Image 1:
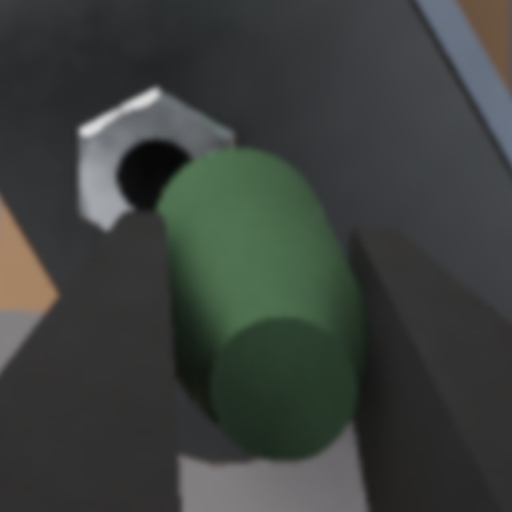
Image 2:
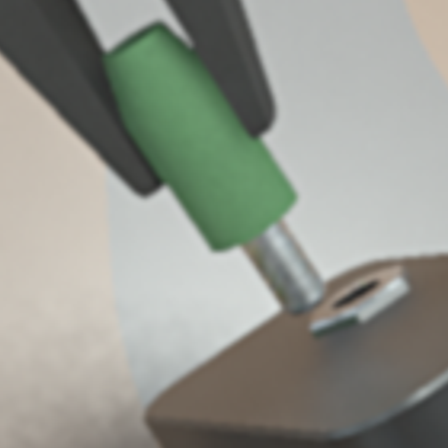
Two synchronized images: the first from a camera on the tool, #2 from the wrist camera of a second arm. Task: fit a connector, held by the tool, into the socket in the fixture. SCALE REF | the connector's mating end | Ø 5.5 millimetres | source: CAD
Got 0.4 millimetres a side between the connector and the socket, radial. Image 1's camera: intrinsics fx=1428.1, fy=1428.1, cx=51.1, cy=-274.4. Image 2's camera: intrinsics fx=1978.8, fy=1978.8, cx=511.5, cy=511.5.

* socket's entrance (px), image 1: [156, 177]
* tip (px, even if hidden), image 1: [224, 182]
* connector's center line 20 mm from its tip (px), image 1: [253, 285]
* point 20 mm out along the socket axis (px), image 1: [157, 315]
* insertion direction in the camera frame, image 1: [0.07, -0.11, 0.99]
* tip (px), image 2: [309, 304]
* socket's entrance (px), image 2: [355, 294]
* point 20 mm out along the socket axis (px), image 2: [263, 133]
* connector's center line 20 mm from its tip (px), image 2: [207, 152]
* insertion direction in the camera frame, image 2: [0.47, 0.82, 0.33]
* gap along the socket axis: 1.6 mm
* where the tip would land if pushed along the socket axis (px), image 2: [316, 316]
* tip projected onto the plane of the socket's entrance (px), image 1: [223, 173]
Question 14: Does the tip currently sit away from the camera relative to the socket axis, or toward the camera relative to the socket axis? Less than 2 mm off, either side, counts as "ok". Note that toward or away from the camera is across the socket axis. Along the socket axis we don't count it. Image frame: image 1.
ok
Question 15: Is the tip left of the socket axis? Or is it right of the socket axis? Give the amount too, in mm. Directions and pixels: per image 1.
5.0 mm right
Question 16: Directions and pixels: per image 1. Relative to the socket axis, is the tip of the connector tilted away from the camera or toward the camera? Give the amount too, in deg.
7° away
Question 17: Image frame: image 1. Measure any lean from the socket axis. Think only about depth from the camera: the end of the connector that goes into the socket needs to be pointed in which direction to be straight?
Toward the camera
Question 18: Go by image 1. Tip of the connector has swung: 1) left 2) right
1
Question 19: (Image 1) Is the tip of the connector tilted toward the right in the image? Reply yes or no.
no
